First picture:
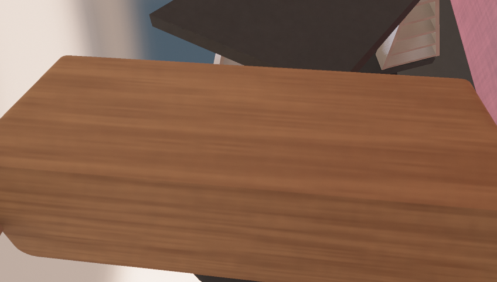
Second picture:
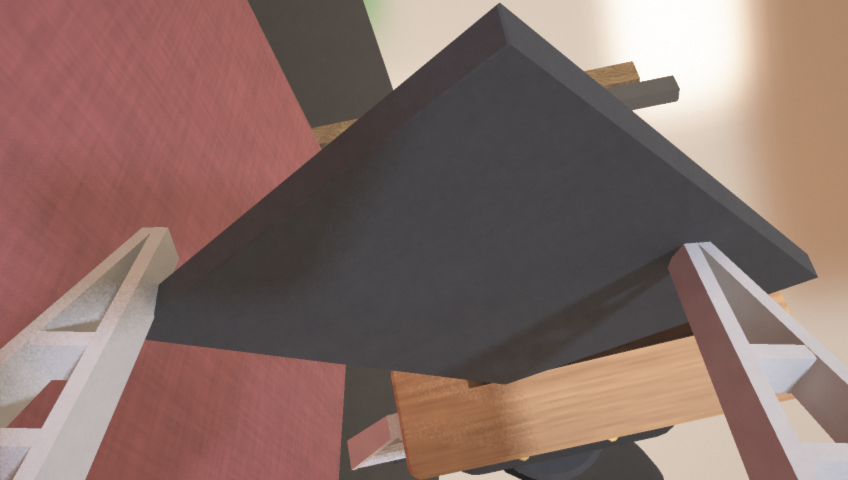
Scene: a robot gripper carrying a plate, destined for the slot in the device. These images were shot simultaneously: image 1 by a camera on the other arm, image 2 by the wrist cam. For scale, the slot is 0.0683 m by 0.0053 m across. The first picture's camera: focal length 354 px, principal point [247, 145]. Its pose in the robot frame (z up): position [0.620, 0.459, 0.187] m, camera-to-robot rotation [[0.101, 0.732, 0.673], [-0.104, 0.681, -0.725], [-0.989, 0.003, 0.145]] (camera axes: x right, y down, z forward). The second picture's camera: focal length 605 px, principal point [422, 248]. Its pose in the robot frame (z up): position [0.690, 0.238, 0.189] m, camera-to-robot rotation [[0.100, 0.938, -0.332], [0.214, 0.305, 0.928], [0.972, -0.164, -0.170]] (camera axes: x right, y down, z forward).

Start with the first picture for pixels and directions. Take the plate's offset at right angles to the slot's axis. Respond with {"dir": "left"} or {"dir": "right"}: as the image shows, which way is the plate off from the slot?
{"dir": "left"}
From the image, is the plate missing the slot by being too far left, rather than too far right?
Yes
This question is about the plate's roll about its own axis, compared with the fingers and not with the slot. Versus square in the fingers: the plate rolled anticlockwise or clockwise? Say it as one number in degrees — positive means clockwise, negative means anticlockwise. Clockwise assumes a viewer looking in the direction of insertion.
-12
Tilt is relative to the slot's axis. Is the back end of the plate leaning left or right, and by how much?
Right, 28°
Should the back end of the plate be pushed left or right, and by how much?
Left, 28°
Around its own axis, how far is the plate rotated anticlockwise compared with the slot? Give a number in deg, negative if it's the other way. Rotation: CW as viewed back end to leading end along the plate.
0
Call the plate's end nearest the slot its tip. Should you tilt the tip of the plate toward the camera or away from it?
toward
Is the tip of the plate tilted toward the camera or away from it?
away
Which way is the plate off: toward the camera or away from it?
Away from the camera, 2.4 mm.
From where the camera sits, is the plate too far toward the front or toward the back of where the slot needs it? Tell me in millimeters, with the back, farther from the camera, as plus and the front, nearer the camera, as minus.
+2.4 mm
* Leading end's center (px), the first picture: [228, 53]
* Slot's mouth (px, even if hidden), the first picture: [231, 94]
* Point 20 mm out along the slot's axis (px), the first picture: [242, 53]
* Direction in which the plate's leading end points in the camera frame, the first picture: [-0.61, 0.62, -0.50]
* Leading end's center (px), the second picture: [633, 329]
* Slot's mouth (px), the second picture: [604, 345]
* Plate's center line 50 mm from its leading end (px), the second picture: [475, 283]
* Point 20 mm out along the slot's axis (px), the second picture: [610, 330]
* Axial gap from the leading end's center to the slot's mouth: 22.0 mm
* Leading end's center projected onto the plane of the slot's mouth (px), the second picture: [624, 346]
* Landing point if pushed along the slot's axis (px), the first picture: [215, 97]
